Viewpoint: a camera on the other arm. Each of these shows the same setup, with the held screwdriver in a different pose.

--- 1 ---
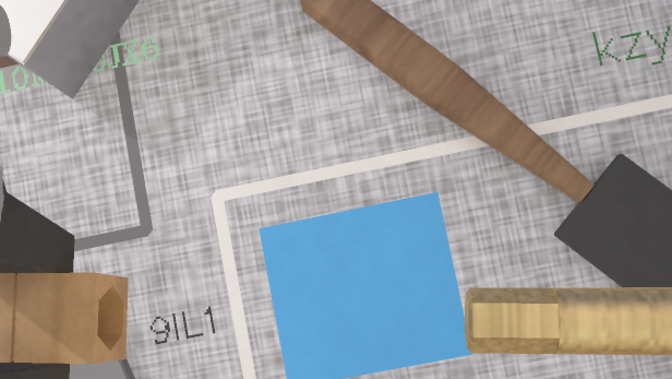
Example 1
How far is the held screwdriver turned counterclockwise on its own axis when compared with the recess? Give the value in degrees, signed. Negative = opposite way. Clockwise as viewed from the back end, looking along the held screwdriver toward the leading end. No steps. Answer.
0

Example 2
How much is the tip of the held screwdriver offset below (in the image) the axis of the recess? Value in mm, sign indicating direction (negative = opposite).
0.0

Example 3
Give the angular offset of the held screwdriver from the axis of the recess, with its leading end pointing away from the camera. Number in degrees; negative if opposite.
0

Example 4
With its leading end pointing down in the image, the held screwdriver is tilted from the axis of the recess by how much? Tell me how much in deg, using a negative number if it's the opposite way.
0
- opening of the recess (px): x=111, y=318
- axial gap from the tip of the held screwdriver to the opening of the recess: 45.3 mm

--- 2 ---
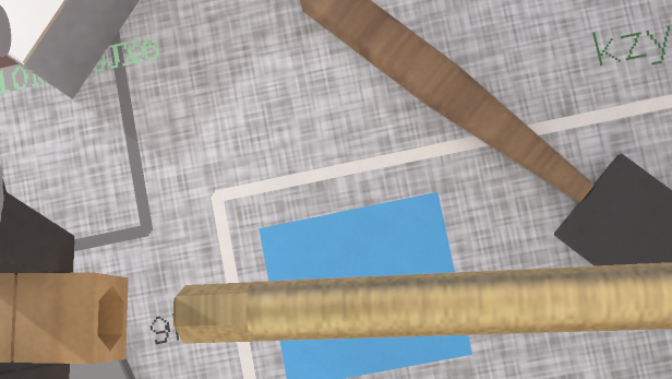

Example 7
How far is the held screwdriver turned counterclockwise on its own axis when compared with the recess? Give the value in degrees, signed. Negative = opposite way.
-5

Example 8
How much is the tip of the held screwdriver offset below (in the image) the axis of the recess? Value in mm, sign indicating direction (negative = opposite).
-0.6

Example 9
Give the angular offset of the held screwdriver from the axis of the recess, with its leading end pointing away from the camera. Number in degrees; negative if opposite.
2

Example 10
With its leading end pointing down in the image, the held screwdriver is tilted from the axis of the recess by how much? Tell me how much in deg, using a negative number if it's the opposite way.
2
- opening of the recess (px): x=111, y=318
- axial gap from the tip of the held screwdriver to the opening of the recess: 8.4 mm
